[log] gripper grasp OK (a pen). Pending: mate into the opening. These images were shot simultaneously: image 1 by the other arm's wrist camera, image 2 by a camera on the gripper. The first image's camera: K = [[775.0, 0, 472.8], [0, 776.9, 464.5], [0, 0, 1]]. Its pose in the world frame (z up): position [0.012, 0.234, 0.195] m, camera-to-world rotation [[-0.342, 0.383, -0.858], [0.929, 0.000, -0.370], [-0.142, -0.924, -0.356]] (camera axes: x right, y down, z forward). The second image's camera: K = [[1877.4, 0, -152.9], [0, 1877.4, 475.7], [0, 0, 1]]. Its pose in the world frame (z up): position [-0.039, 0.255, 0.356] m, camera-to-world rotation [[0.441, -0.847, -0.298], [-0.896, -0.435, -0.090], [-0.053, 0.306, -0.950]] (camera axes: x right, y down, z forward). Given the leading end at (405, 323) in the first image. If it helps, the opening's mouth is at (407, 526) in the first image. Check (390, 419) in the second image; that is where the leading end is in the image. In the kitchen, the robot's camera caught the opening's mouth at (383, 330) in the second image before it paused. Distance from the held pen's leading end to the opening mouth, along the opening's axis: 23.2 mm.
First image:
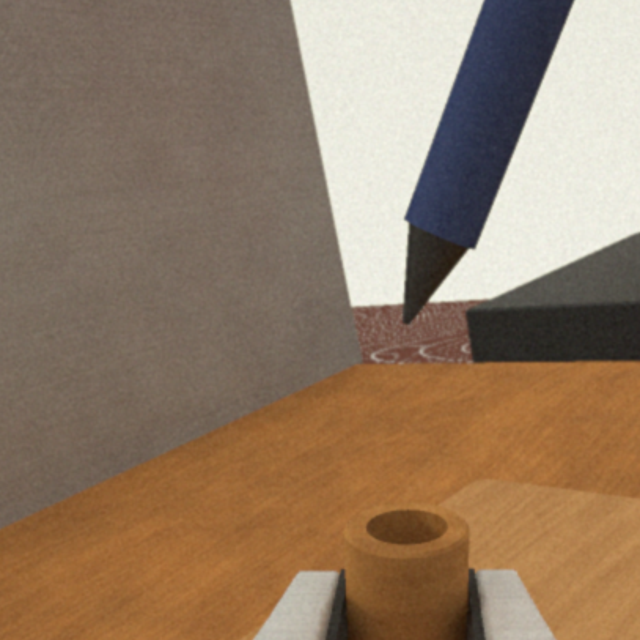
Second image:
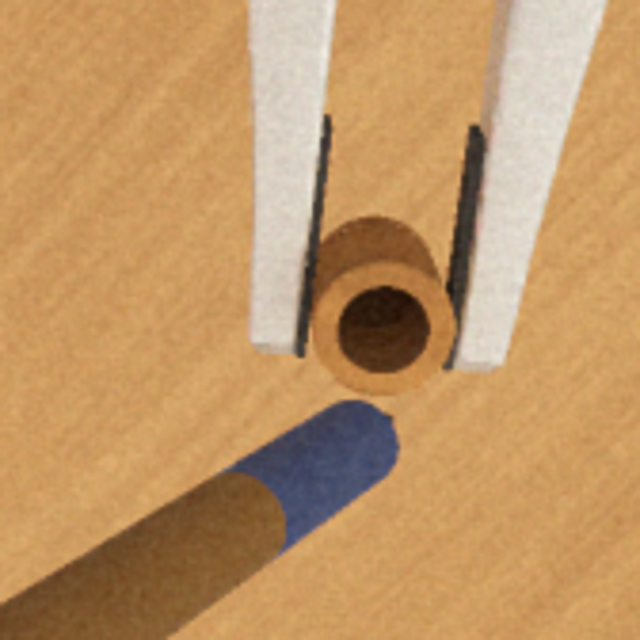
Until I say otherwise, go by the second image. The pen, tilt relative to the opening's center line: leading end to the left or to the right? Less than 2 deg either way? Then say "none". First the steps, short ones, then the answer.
Leading end at (390, 419)
50 mm back along its center line: (173, 564)
If it were straight, that would be at (425, 601)
The difference has a component of 252.4 px to the left
At about 14.04 px/mm, that's 252.4 / 14.04 = 18.0 mm
Its back end leans asin(18.0 / 50) = 21° that way, so its leading end points to the right
Answer: Right

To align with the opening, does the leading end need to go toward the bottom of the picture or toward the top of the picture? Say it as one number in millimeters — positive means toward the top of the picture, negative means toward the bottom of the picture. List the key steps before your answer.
Leading end at (390, 419), opening at (383, 330)
Gap along the axis ≈ 23.2 mm
Pushed straight in, it lands at (380, 363)
Its miss has a component of 32.9 px toward the bottom of the picture
Scale that way ≈ 9.11 px/mm
Offset = 32.9 / 9.11 = 3.6 mm
Answer: +3.6

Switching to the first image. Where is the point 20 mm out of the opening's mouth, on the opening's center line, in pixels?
(406, 359)

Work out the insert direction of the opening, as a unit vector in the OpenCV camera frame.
[-0.03, 0.94, 0.35]

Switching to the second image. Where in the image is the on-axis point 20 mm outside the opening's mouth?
(392, 374)

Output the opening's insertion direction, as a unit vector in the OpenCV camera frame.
[0.22, -0.29, 0.93]

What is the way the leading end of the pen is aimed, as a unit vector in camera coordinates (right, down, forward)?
[0.56, -0.24, 0.80]

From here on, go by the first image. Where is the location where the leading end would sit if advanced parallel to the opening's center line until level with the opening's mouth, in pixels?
(406, 513)
